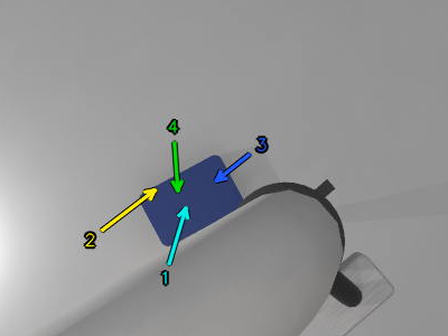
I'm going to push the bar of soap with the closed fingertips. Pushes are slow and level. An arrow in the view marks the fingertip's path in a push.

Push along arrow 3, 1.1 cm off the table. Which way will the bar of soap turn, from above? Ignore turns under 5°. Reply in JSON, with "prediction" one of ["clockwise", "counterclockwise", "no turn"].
{"prediction": "no turn"}
